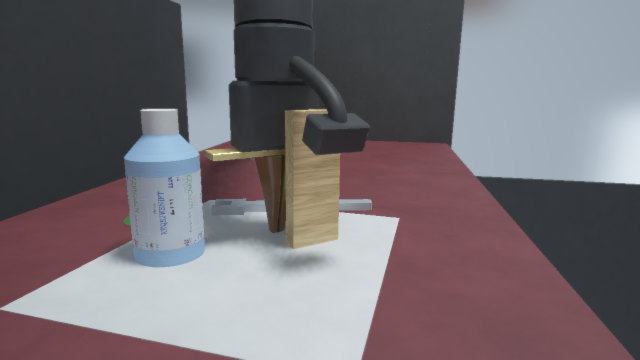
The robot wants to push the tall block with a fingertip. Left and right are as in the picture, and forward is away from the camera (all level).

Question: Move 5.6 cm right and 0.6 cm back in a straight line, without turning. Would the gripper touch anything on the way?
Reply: Yes
